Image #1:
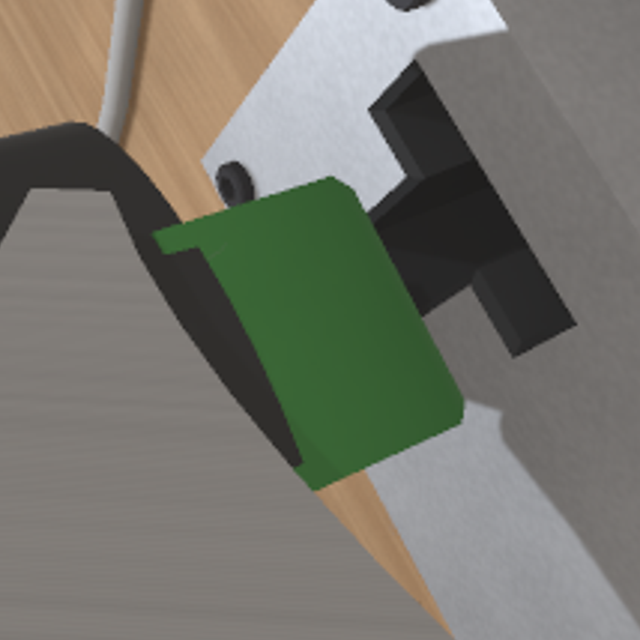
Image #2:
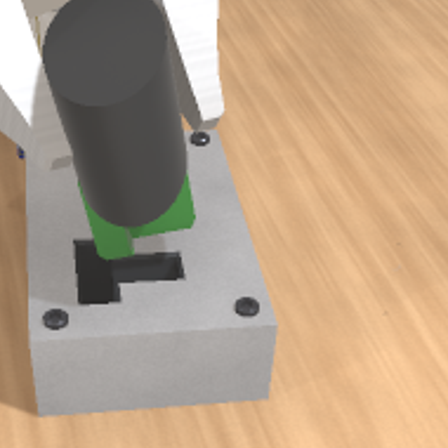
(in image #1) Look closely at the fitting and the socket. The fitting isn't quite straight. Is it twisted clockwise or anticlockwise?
clockwise
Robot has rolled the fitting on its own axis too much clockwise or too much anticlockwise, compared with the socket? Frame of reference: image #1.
clockwise
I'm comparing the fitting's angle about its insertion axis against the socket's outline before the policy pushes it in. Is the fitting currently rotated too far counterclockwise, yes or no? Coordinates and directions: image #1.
No.
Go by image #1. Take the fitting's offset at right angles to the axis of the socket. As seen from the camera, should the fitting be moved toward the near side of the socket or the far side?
near
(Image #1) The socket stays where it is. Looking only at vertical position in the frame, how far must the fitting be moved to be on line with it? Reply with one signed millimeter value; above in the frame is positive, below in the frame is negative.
+4 mm
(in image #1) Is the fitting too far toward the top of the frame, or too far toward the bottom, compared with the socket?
Too far toward the bottom
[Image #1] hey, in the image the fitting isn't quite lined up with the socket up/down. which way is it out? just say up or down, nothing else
down
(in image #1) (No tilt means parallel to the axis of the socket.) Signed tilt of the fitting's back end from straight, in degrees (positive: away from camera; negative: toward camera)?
-11°
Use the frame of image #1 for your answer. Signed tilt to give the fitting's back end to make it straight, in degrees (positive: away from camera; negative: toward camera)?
+11°
